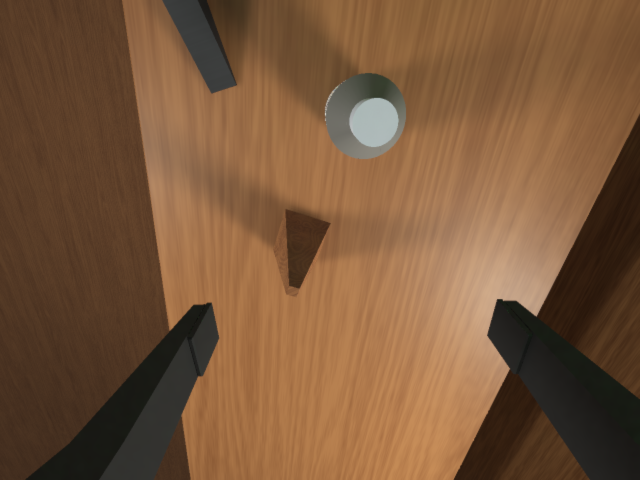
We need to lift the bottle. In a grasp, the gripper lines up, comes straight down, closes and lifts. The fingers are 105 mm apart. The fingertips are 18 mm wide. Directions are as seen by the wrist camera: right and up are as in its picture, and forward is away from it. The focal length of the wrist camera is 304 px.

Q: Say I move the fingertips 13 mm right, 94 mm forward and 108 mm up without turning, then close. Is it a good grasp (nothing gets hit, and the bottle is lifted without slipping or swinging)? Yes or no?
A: Yes
